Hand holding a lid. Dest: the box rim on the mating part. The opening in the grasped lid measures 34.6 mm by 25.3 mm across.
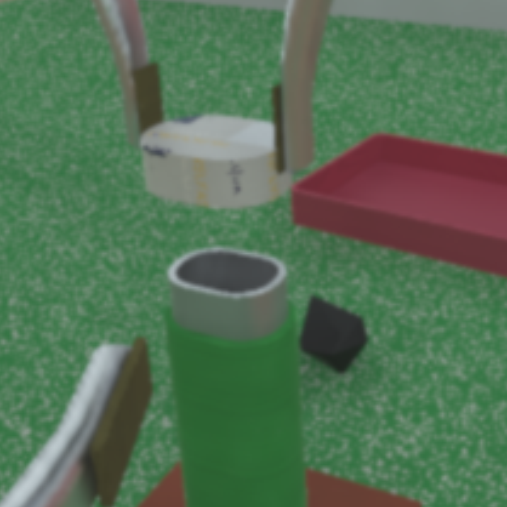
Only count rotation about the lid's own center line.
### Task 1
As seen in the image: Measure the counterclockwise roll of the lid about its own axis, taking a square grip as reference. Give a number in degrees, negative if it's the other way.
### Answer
0

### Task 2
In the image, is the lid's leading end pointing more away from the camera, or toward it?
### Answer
Away

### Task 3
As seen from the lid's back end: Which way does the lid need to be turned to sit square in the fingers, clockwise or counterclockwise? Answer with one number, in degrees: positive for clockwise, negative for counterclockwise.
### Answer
0

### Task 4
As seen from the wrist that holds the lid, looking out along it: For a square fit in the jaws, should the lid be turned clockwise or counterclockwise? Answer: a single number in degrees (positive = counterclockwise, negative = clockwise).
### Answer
0
